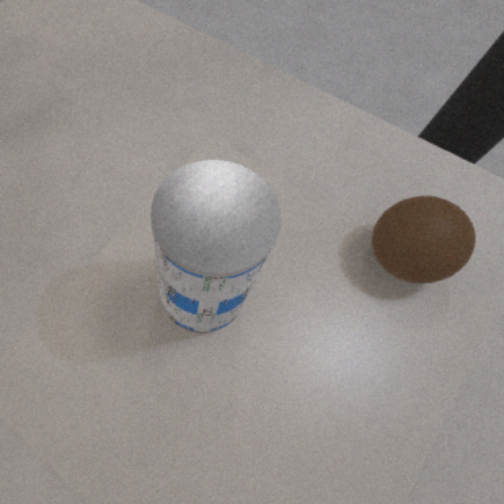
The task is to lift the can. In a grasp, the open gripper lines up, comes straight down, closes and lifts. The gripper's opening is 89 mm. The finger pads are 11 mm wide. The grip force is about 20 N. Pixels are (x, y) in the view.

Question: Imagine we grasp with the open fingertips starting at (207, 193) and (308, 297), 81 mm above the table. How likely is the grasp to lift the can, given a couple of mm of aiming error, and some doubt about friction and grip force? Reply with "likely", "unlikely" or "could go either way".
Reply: could go either way
